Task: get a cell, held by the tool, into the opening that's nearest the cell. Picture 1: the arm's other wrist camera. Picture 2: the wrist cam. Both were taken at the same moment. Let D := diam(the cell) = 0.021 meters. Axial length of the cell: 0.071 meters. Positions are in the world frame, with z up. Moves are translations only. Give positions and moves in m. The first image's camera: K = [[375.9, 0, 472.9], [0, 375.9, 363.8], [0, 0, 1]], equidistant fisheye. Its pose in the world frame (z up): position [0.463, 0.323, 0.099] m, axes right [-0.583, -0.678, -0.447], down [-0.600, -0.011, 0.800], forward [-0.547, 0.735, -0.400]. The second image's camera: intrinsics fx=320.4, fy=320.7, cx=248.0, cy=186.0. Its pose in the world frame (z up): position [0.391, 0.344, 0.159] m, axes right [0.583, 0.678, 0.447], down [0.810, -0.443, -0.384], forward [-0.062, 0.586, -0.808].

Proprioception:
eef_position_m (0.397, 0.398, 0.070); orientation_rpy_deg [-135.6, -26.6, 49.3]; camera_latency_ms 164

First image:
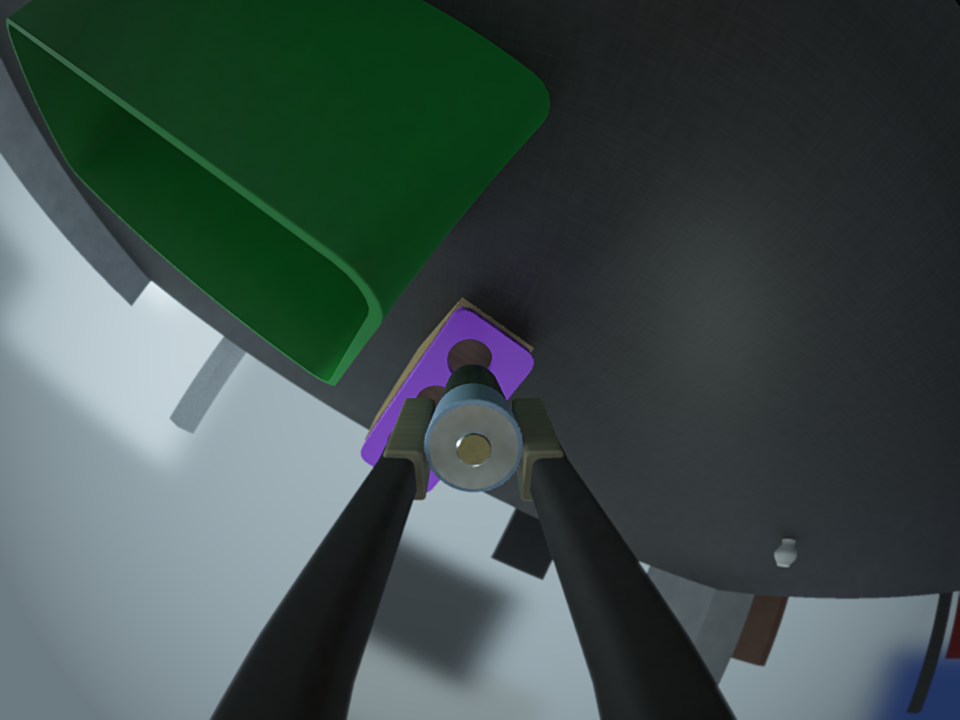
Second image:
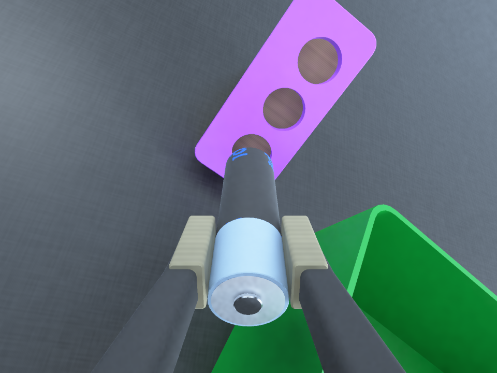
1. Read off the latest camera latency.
164 ms

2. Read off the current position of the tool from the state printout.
(0.397, 0.398, 0.070)
